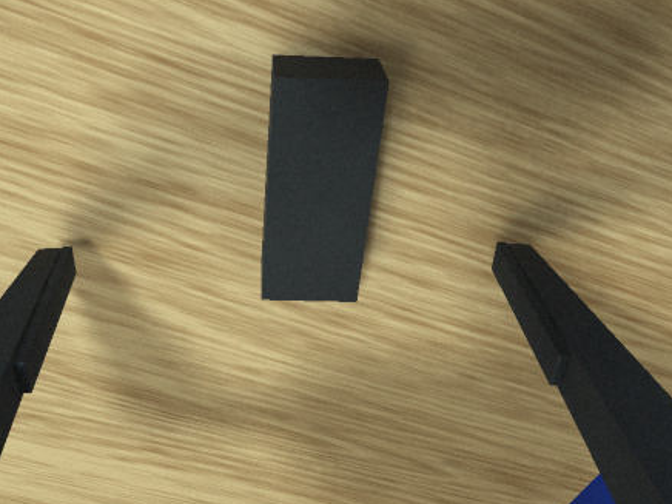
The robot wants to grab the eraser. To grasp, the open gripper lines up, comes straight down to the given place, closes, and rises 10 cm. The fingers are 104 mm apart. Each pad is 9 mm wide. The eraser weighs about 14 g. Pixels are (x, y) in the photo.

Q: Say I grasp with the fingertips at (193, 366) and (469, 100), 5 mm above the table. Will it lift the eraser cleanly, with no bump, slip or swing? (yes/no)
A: no
